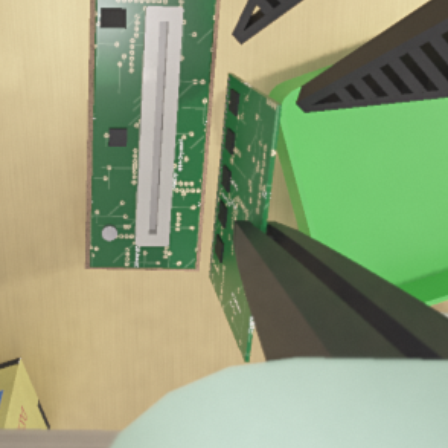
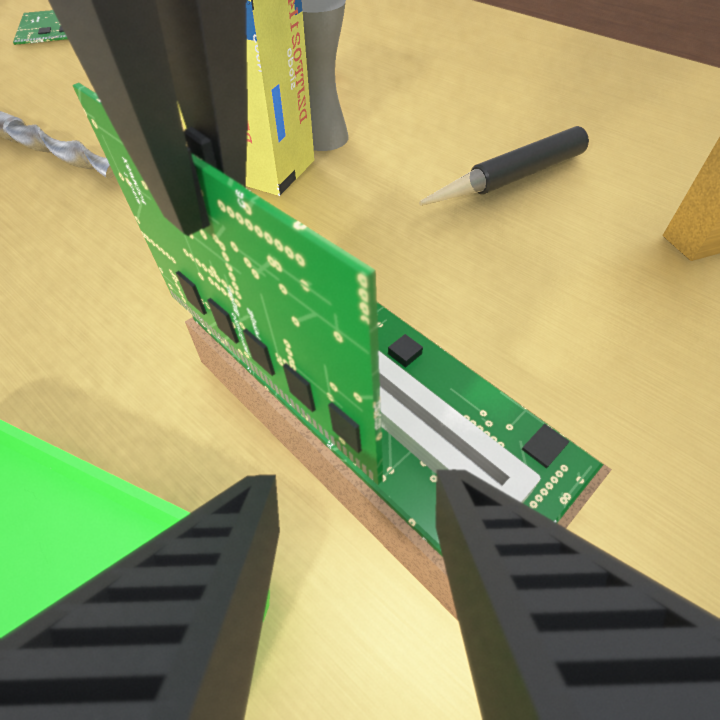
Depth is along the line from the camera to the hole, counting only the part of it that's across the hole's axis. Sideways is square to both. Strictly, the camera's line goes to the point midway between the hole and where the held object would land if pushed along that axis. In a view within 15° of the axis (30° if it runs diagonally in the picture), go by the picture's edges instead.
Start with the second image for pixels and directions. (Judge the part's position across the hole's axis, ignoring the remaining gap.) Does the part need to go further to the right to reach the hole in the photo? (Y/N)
Y
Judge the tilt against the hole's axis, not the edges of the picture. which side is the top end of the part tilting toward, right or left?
left
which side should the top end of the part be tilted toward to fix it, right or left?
right
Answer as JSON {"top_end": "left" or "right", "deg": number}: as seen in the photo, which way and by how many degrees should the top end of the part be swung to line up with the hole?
{"top_end": "right", "deg": 3}
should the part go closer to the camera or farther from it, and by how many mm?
farther from the camera, 1.3 mm
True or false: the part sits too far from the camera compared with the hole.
False
